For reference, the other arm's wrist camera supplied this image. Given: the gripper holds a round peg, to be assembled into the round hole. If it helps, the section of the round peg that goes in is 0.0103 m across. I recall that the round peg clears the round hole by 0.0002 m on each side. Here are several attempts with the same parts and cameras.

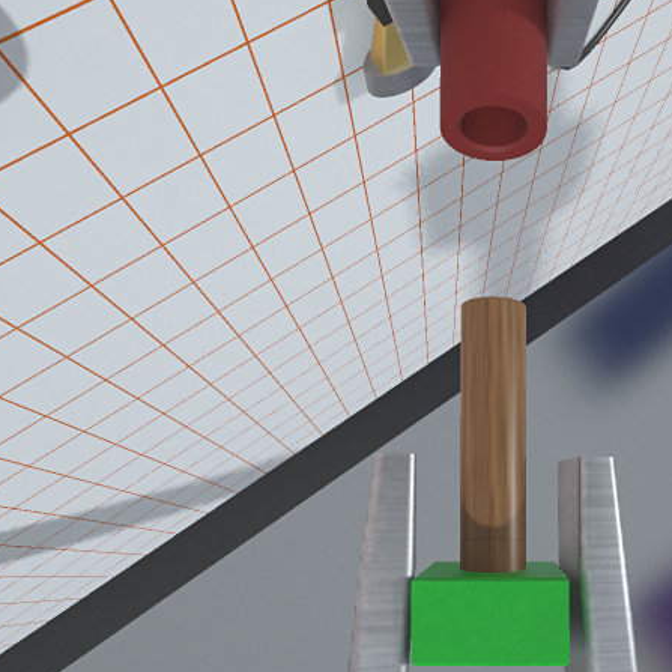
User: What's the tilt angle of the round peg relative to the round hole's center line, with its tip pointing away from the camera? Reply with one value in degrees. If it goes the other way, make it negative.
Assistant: 0
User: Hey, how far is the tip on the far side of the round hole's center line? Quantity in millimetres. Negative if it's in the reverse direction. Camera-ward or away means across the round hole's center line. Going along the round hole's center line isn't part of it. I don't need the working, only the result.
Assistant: 0.0
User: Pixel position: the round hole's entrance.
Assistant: [493, 130]
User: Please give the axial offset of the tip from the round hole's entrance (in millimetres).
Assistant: 28.8

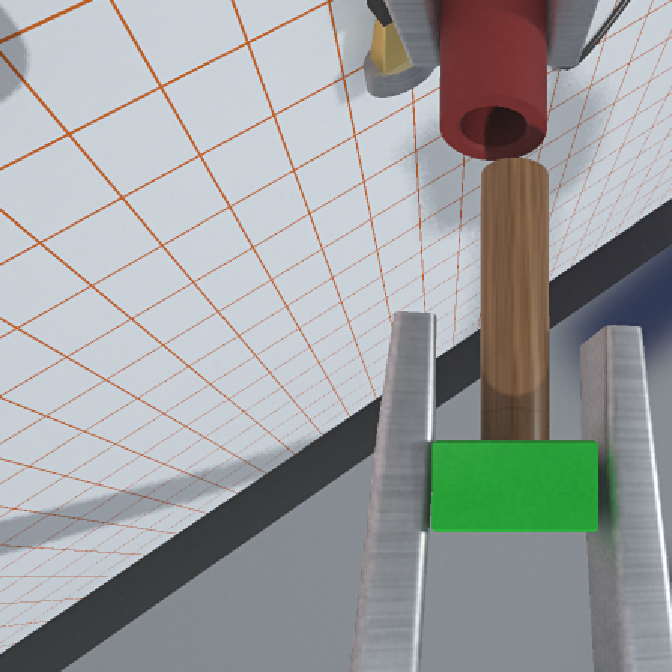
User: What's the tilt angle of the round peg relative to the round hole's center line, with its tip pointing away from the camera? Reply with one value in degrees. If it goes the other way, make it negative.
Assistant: 0
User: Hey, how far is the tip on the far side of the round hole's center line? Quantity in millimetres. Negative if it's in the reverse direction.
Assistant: -4.9
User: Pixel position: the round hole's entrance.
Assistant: [493, 130]
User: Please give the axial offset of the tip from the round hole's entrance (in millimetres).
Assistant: 10.3

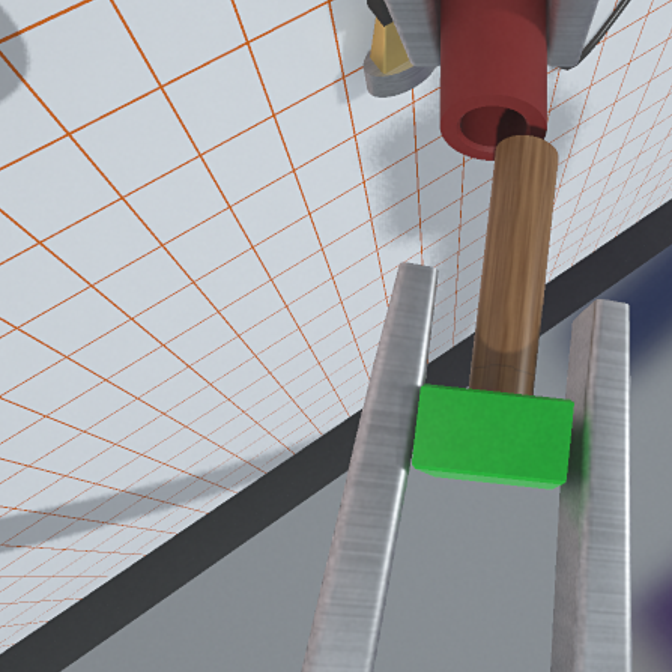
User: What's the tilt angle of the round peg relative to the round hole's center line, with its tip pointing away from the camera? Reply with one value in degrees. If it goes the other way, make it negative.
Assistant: +1
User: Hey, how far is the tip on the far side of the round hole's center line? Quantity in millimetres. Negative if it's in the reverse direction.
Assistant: +1.2
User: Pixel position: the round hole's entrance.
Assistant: [493, 130]
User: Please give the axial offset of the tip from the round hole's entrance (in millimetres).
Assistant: 3.3

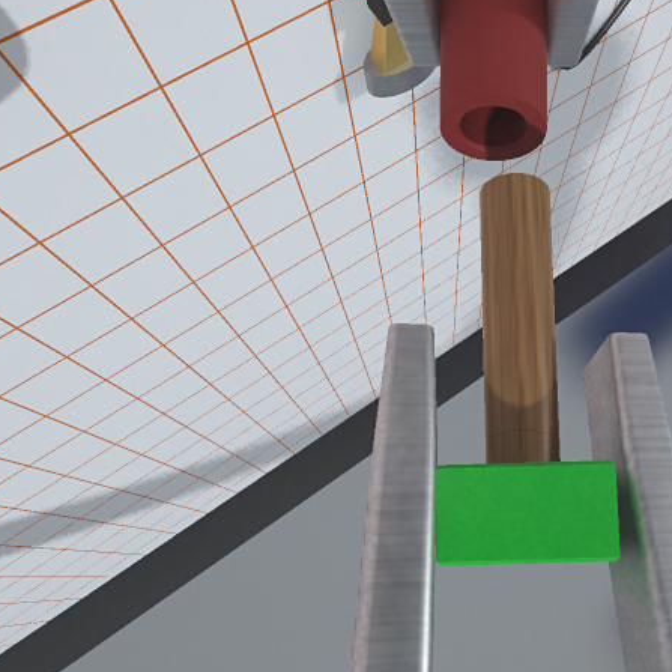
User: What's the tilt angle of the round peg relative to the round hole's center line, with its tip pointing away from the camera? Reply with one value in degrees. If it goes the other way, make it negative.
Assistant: +5
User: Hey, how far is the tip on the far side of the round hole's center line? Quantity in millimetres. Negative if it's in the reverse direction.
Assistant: -7.9
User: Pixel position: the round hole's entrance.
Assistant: [493, 130]
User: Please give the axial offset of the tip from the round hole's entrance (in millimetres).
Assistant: 14.6

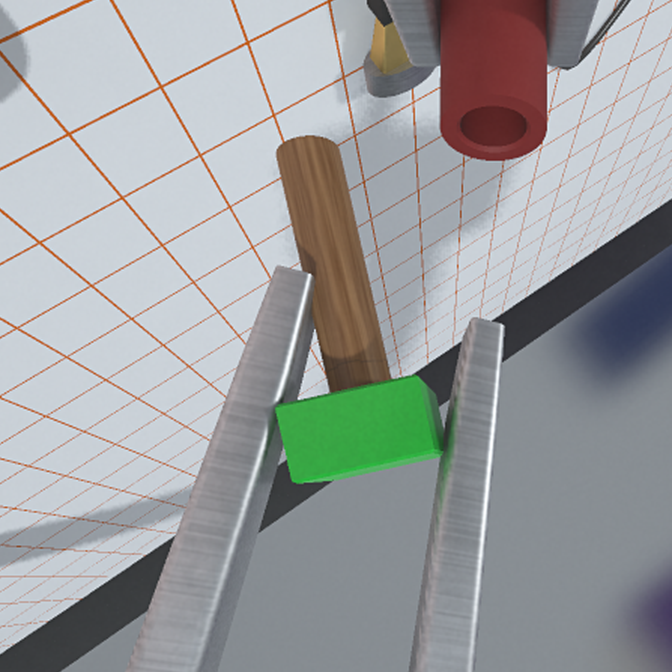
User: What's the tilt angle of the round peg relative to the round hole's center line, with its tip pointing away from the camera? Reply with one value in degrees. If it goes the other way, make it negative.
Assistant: -1
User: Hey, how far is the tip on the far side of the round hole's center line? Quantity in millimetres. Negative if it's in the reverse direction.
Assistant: +8.6
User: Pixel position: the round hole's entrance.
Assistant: [493, 130]
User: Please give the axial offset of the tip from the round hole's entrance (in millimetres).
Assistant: 2.2

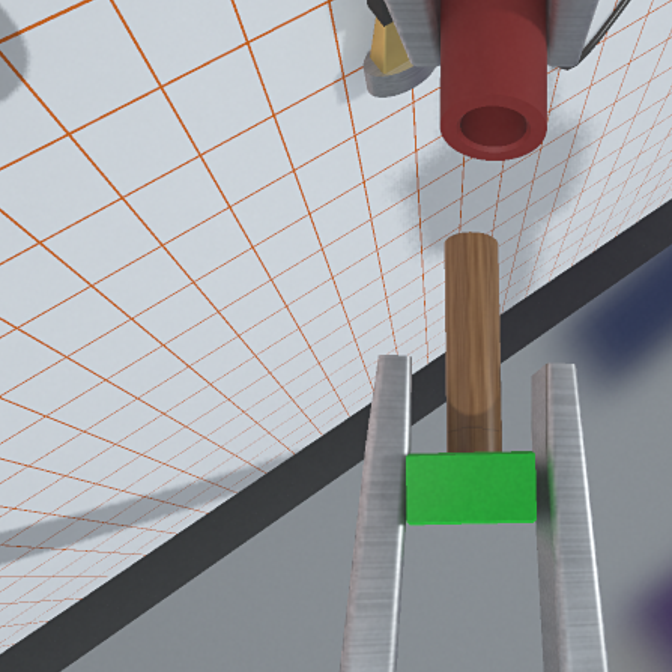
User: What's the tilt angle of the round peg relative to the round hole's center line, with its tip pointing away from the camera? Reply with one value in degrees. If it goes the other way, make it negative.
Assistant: +2
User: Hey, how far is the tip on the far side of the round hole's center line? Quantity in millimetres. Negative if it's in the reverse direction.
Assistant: +18.9
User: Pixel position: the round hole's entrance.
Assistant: [493, 130]
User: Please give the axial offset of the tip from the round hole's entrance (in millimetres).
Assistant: 10.5

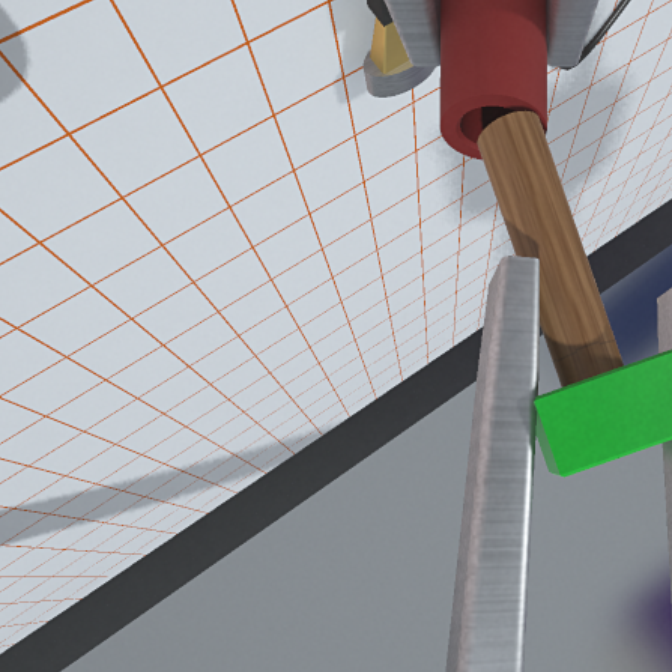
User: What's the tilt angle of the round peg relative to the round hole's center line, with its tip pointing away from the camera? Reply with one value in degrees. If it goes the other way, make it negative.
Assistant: -4
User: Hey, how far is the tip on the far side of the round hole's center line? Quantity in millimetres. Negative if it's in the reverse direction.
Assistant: -2.4
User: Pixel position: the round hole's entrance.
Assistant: [493, 130]
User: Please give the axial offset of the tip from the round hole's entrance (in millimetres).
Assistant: 1.9

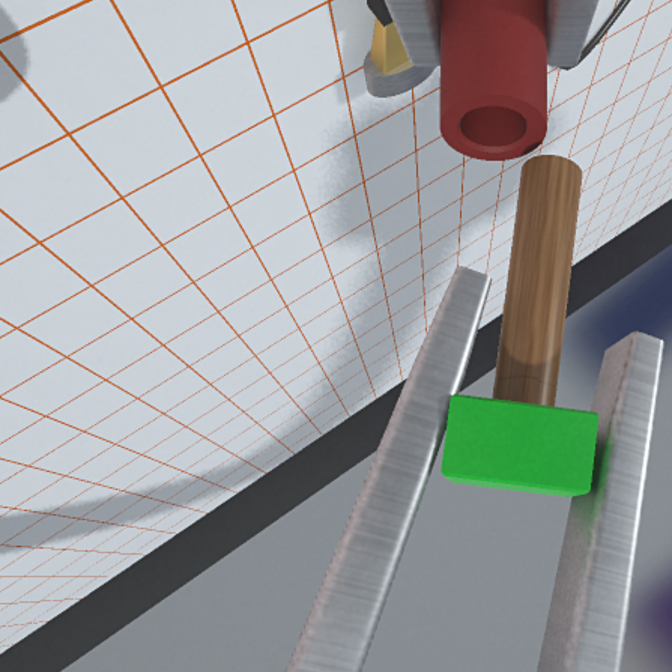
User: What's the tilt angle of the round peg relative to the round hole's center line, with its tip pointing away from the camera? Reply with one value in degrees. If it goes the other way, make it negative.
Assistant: +2
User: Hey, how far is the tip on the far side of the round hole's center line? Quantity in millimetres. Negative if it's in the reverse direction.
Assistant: +4.6
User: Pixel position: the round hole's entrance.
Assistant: [493, 130]
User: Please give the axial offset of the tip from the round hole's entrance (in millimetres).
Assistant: 4.6
